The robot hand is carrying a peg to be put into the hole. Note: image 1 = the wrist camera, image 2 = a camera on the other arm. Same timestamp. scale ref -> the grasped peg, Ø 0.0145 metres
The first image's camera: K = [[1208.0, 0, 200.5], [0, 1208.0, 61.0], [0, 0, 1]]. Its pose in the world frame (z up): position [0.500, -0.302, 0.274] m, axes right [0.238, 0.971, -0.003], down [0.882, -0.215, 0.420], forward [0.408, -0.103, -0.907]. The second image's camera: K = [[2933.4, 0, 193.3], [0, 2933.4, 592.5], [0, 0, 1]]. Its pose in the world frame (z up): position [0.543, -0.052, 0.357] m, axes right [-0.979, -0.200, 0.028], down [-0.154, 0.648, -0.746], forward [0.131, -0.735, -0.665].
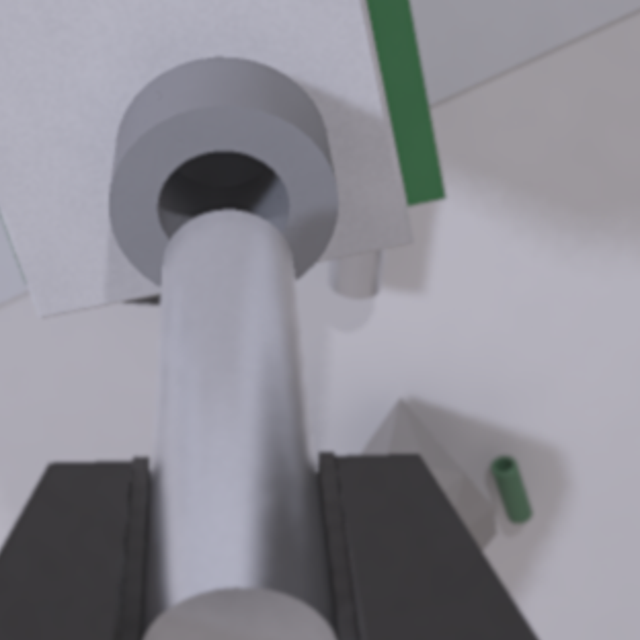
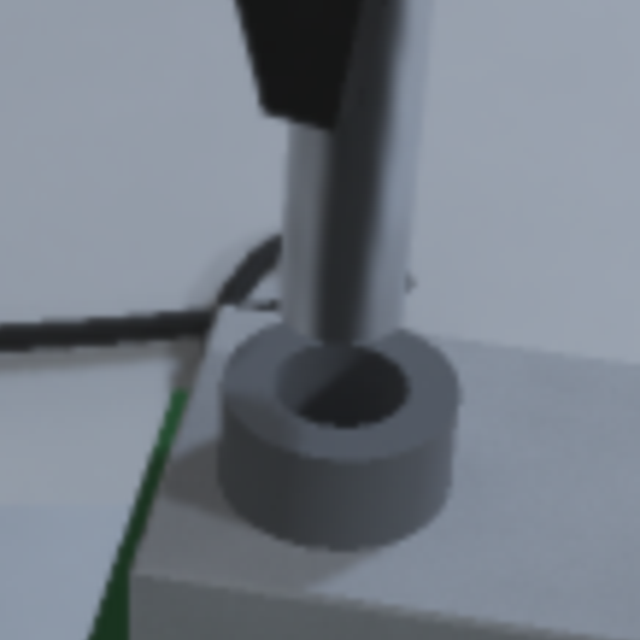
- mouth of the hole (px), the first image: [223, 208]
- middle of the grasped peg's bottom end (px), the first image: [227, 266]
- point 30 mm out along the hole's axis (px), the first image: [227, 373]
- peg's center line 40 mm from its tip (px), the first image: [236, 550]
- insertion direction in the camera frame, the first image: [0.00, -0.42, 0.91]
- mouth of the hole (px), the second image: [341, 385]
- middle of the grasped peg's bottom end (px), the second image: [341, 305]
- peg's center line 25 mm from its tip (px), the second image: [356, 115]
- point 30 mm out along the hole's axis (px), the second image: [358, 165]
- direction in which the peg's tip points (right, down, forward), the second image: [-0.03, 0.75, 0.67]
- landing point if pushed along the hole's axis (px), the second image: [335, 385]
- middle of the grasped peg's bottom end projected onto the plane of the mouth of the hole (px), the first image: [226, 212]
